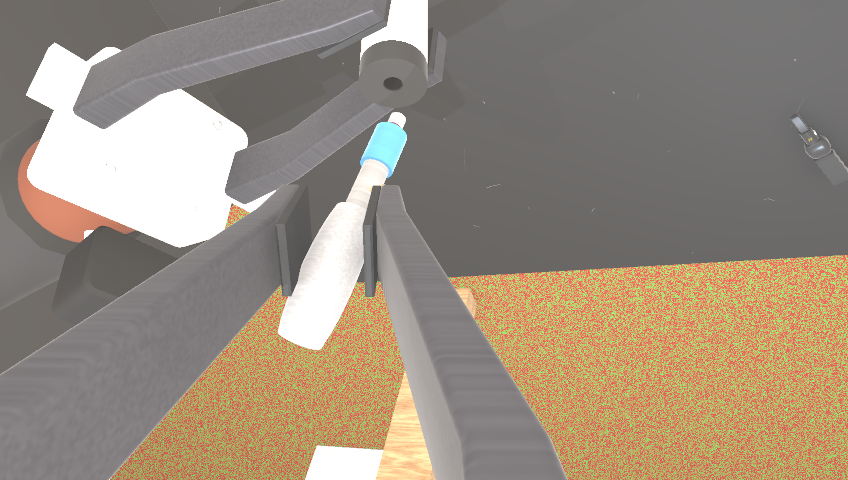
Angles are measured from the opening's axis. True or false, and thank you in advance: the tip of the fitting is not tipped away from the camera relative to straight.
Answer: True
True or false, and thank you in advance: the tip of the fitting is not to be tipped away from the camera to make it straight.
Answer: False
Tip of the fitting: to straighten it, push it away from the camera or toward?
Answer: Away
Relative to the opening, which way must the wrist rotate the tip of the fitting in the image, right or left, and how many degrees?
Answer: Left, 18 degrees
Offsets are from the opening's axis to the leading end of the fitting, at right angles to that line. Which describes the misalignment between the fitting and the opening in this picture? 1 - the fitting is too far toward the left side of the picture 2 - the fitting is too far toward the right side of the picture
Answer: 2
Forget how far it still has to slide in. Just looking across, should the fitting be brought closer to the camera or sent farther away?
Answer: closer
